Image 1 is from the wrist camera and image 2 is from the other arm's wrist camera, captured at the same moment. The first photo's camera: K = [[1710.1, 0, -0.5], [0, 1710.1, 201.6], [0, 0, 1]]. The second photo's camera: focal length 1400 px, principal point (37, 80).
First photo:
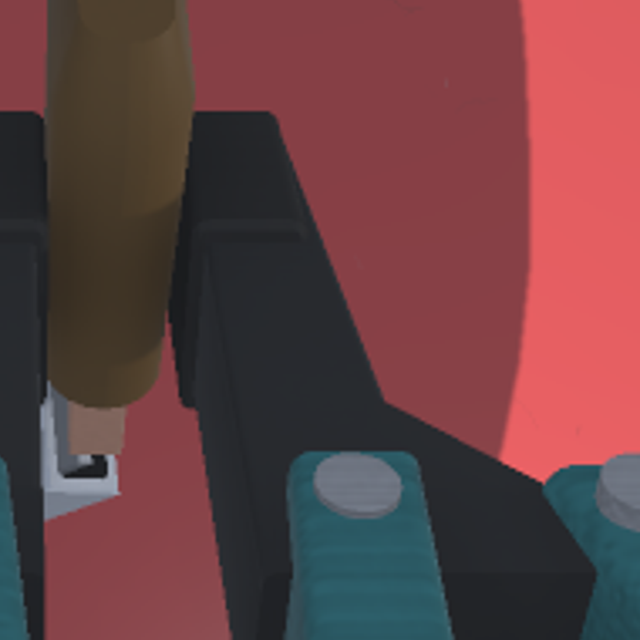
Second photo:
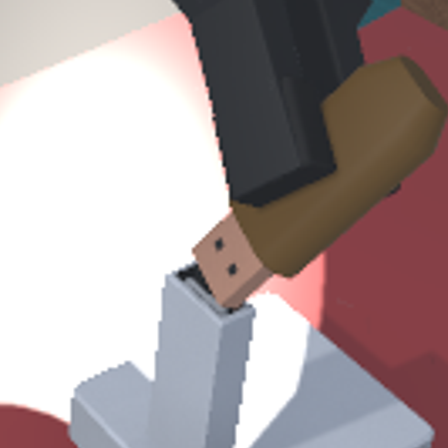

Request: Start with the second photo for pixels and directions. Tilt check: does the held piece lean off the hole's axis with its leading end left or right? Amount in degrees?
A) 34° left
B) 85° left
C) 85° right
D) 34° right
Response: A
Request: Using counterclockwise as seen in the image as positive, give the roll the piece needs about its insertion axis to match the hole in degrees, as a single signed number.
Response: 10
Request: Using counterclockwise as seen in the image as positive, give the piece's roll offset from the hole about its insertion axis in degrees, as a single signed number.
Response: -10
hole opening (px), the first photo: (77, 406)
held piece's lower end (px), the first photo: (92, 396)
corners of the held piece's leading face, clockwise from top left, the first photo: (65, 339), (115, 339), (121, 456), (68, 456)
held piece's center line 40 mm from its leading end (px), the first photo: (117, 79)
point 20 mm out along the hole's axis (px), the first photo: (215, 345)
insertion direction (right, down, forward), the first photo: [-0.51, 0.34, 0.79]
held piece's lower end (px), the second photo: (212, 279)
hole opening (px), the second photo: (209, 289)
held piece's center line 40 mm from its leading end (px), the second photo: (380, 124)
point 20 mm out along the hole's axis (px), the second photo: (222, 197)
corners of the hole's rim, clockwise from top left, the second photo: (174, 274), (197, 263), (246, 306), (222, 317)
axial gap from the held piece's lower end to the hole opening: 3 mm
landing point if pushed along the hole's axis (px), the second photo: (210, 290)
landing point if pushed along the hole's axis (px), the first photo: (76, 403)
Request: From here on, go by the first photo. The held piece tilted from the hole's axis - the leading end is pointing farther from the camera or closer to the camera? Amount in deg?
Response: farther, 20°
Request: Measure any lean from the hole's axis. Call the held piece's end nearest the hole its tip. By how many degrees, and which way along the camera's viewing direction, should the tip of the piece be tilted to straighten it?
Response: 20° toward the camera
